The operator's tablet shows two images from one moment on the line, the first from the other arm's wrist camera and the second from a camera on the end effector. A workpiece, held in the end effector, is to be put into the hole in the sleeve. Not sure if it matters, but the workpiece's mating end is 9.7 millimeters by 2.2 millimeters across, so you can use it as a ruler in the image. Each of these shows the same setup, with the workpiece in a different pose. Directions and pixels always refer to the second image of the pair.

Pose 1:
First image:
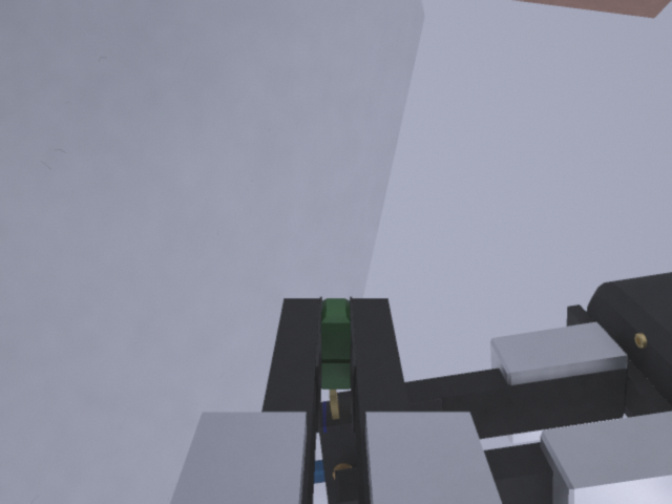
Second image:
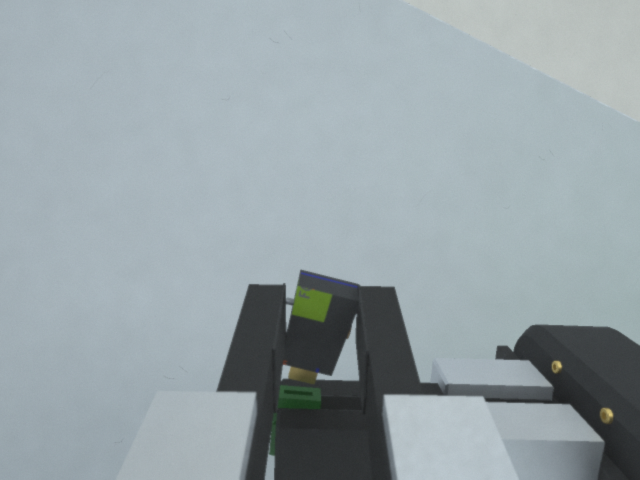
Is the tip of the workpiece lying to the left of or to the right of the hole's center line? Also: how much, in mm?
right, 0.6 mm
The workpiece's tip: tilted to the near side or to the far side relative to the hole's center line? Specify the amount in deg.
far side, 8°
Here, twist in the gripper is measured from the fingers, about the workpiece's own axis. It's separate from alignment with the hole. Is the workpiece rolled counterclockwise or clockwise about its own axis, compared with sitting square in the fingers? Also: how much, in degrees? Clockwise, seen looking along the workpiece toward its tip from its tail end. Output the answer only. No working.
clockwise, 1°

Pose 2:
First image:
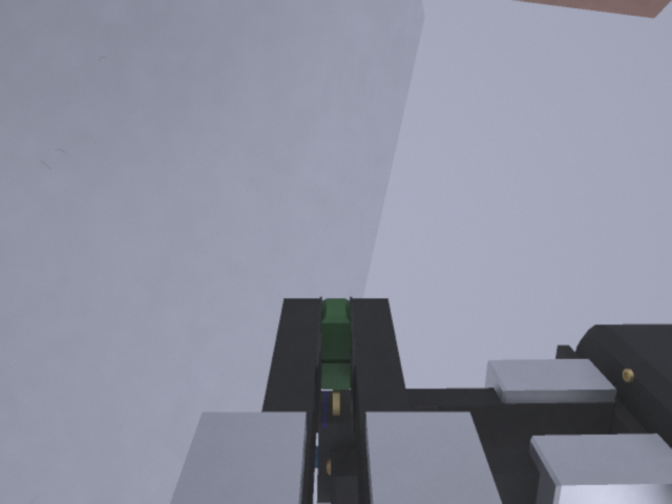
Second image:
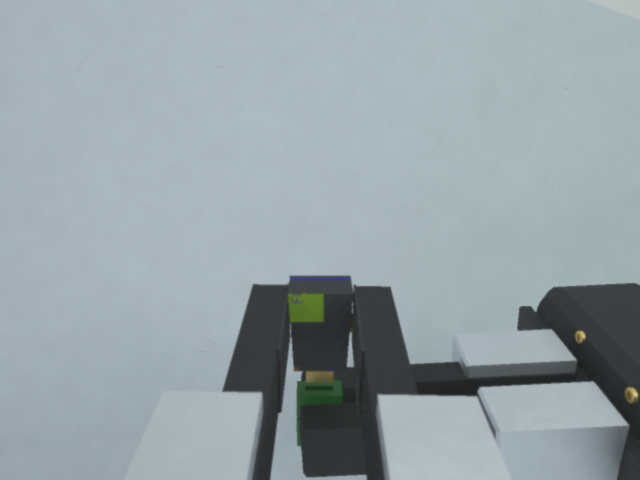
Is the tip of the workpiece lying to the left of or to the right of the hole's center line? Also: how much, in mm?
right, 0.1 mm
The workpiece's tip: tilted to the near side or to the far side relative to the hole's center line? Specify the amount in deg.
0°
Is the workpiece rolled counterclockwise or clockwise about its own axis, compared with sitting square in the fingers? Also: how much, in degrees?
counterclockwise, 1°

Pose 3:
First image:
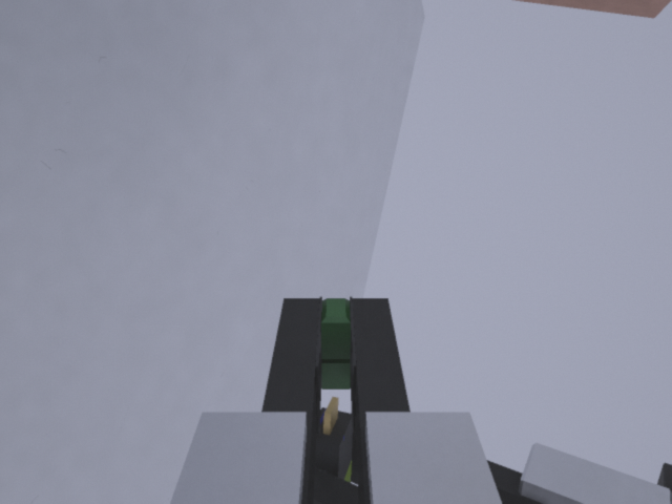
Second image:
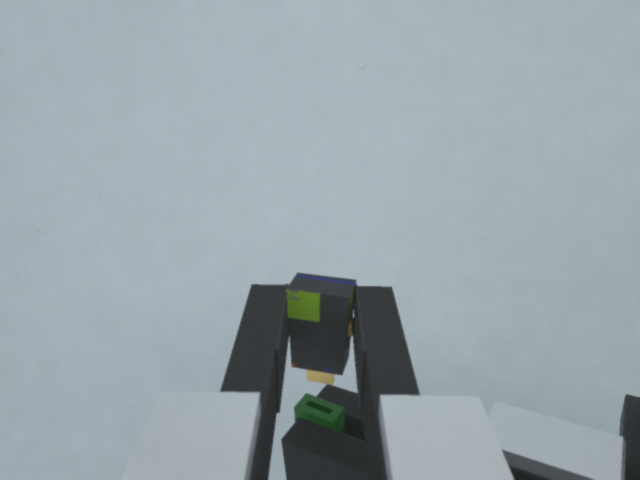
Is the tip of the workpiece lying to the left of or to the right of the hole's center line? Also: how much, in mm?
right, 0.7 mm
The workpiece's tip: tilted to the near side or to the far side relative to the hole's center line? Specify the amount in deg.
near side, 3°
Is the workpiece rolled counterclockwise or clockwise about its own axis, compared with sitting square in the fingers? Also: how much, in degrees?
clockwise, 14°
